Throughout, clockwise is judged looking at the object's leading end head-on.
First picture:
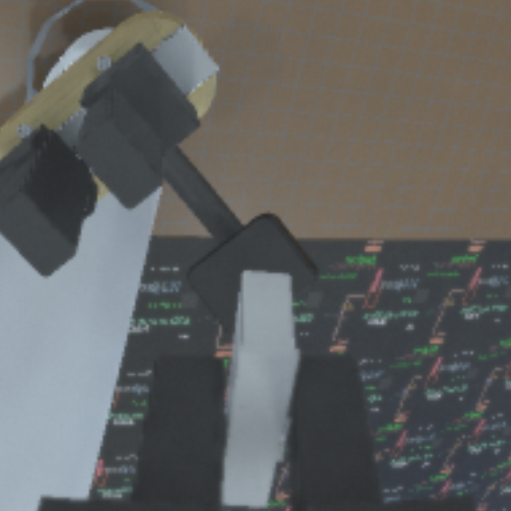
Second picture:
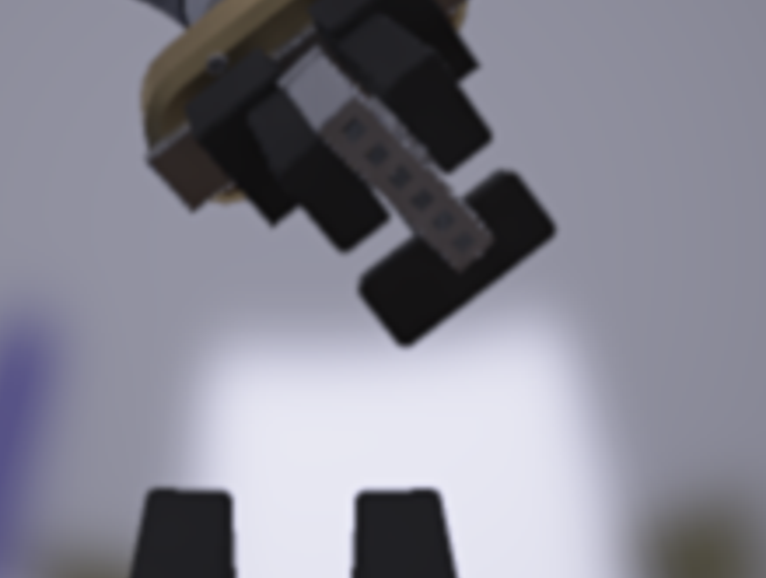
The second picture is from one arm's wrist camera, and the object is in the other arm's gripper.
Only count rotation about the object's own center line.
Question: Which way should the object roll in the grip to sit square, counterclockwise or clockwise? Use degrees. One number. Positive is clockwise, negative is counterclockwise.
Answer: 6
